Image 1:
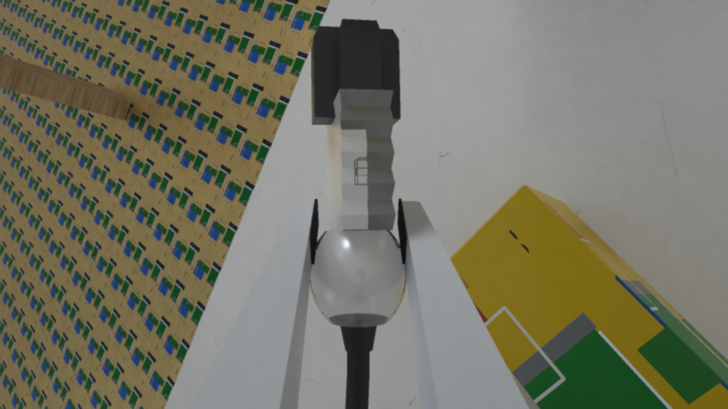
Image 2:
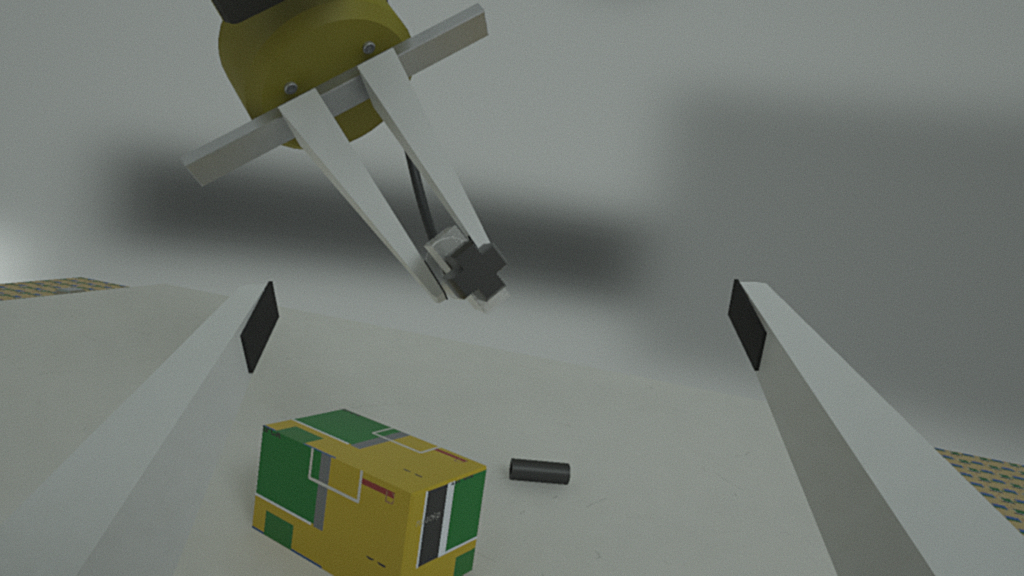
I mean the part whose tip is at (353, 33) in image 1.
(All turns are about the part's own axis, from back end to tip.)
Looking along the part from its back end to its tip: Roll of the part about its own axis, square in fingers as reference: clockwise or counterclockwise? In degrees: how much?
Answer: Clockwise, 9°
